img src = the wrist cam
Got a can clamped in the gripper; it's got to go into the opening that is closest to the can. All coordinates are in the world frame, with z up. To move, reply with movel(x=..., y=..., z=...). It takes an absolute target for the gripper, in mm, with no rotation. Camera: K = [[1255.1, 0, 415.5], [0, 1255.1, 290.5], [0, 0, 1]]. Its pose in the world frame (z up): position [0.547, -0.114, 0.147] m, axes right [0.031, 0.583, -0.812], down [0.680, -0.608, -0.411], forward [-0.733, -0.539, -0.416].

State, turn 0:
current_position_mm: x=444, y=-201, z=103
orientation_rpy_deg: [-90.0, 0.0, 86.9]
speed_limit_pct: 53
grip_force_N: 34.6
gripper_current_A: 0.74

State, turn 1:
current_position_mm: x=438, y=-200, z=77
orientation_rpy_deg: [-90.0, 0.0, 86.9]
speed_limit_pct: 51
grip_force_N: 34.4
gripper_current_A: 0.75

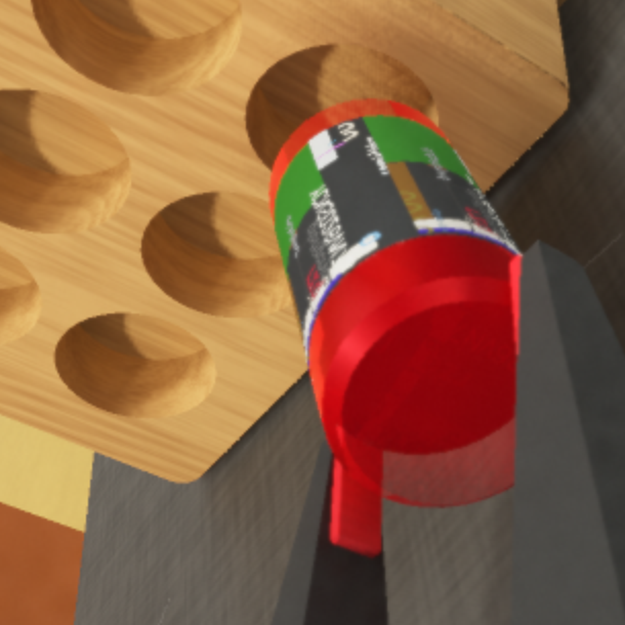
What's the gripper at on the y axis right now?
-200 mm
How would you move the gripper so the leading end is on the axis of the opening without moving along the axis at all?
movel(x=438, y=-202, z=81)
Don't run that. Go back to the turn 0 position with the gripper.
movel(x=444, y=-201, z=103)
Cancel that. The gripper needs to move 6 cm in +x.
movel(x=498, y=-200, z=77)
